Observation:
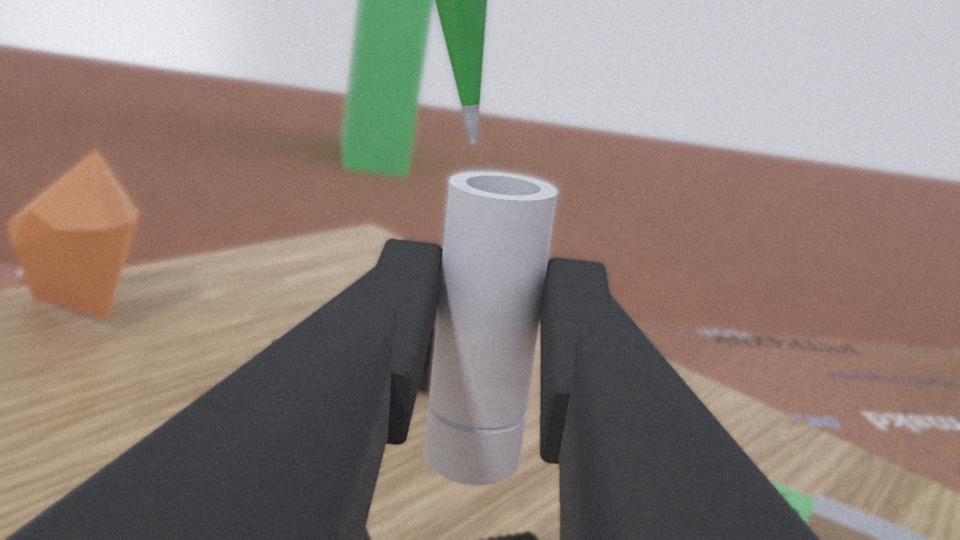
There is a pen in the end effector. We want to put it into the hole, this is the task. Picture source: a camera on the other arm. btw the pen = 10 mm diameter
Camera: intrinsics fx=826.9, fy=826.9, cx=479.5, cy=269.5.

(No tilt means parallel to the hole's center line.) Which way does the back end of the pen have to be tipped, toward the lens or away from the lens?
Away from the lens
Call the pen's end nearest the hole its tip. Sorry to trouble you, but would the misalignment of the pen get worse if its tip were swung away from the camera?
Yes
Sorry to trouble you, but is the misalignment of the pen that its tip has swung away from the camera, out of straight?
Yes
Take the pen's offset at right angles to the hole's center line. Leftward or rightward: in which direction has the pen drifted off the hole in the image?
Leftward
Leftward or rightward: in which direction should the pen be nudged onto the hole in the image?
Rightward
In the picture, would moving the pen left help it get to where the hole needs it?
No
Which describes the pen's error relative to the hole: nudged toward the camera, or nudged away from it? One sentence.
It's nudged away from the camera.
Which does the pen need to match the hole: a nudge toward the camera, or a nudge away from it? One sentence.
It needs a nudge toward the camera.
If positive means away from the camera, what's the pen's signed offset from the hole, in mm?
+4.3 mm
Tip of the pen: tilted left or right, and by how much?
Right by 10.5°
